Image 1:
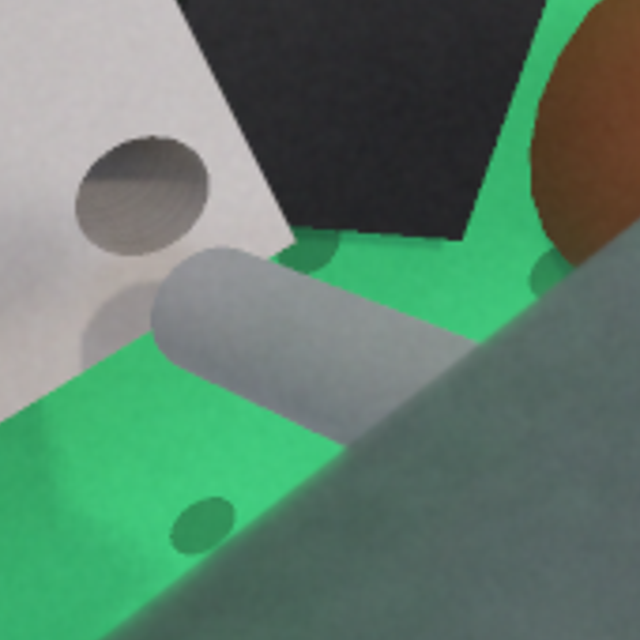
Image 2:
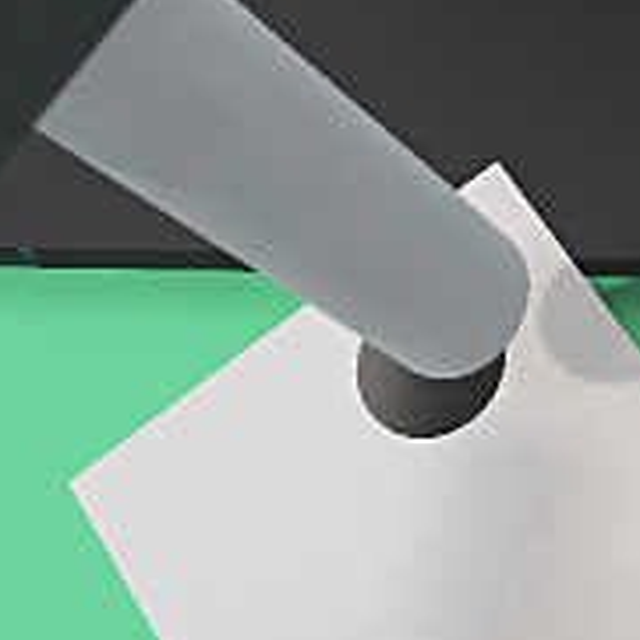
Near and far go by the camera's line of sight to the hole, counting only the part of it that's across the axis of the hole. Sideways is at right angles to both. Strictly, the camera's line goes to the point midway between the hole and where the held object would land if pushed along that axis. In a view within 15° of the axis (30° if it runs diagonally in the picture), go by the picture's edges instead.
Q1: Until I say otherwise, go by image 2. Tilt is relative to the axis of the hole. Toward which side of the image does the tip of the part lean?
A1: Right
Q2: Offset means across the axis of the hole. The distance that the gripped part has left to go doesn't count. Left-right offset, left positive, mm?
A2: -6.5 mm
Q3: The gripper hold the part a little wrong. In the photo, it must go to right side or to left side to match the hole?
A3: Left side
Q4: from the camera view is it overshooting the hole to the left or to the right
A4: to the right
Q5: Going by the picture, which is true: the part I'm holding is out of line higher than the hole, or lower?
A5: higher
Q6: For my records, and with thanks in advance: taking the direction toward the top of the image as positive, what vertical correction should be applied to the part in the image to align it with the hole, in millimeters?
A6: -1.2 mm
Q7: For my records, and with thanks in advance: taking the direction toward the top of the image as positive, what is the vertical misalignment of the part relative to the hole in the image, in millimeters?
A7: +1.2 mm
